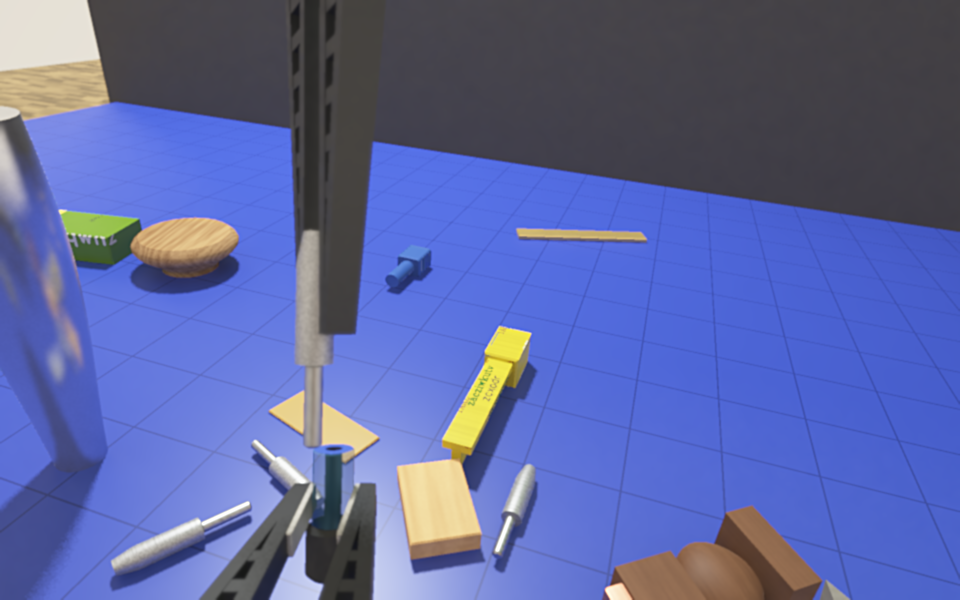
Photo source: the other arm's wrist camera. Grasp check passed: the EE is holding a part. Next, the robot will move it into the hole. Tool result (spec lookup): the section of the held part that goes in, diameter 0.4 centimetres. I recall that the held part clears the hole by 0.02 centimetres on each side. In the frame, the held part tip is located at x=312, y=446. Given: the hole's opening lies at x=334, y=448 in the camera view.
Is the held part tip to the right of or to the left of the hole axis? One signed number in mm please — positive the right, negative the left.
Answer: -4.9
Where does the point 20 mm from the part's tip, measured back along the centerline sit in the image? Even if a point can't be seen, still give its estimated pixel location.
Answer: x=314, y=354
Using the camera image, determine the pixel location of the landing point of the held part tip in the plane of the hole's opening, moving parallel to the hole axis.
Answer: x=311, y=480
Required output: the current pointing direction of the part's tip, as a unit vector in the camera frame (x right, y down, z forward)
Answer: [-0.02, 1.00, 0.02]
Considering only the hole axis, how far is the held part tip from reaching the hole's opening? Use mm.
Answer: 7.3 mm
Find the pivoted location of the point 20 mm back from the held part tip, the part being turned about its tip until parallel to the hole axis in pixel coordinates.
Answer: x=314, y=354
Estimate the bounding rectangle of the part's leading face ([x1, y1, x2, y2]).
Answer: [305, 445, 319, 448]
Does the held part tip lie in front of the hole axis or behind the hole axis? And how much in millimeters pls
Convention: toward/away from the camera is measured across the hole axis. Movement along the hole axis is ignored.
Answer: In front, 25.3 mm
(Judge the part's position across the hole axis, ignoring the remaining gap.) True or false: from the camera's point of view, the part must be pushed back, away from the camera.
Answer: True
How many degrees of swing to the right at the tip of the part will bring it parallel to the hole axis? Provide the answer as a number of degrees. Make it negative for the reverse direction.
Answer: 0.0
